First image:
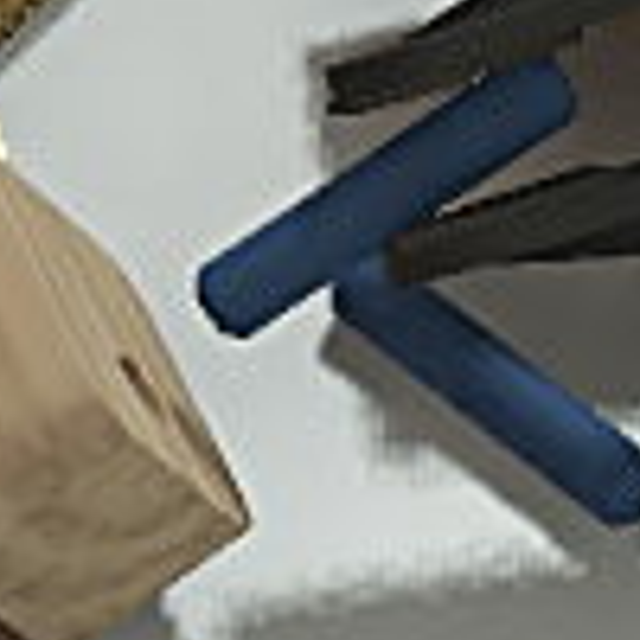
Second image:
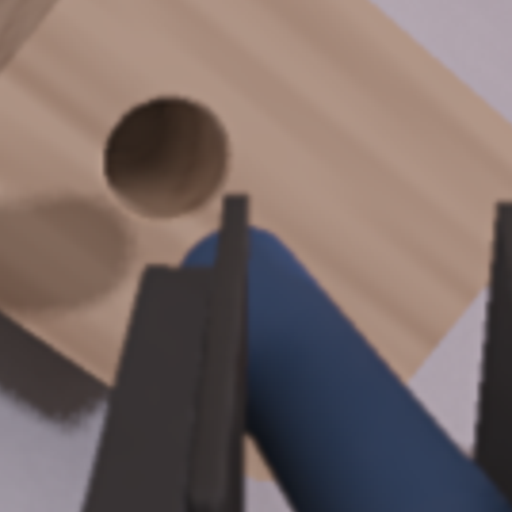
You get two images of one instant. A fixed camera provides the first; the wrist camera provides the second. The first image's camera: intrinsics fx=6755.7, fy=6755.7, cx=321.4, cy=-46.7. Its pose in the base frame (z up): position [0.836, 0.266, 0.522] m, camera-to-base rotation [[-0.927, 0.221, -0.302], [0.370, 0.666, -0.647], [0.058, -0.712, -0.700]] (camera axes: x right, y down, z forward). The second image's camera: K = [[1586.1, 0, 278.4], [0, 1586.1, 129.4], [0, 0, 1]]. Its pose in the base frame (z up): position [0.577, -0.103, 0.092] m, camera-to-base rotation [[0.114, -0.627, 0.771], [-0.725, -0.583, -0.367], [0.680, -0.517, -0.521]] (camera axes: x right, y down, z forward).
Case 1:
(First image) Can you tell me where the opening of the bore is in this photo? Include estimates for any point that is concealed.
(146, 391)
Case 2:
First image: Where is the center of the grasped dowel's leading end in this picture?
(210, 312)
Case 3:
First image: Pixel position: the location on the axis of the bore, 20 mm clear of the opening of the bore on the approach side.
(310, 273)
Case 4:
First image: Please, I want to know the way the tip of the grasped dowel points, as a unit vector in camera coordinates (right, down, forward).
[-0.82, 0.56, 0.14]
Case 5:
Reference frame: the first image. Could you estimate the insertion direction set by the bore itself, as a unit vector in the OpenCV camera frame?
[-0.80, 0.58, 0.14]
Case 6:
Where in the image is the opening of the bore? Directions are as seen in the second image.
(166, 160)
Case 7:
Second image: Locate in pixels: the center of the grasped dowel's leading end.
(231, 279)
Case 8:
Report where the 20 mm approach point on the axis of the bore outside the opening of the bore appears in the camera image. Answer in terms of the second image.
(240, 244)
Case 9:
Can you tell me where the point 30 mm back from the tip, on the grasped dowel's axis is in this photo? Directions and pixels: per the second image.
(370, 475)
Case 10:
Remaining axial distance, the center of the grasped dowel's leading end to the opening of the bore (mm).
9 mm
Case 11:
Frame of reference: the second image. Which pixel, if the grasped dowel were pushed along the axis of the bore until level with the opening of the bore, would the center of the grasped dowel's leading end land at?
(201, 241)
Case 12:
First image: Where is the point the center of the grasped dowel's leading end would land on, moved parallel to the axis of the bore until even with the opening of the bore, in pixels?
(140, 361)
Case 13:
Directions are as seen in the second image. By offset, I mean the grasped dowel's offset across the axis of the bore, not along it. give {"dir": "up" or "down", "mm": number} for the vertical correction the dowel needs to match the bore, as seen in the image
{"dir": "up", "mm": 6}
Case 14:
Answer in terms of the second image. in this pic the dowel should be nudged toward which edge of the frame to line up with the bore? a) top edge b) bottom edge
a
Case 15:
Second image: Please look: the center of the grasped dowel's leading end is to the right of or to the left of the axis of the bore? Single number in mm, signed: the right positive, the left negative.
2
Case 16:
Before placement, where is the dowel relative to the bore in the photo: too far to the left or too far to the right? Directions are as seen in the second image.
It's too far to the right.
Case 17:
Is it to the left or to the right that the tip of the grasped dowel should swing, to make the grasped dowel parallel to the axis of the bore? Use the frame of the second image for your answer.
left
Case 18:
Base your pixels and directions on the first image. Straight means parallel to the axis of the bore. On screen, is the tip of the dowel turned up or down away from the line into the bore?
up
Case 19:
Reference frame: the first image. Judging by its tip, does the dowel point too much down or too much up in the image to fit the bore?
up
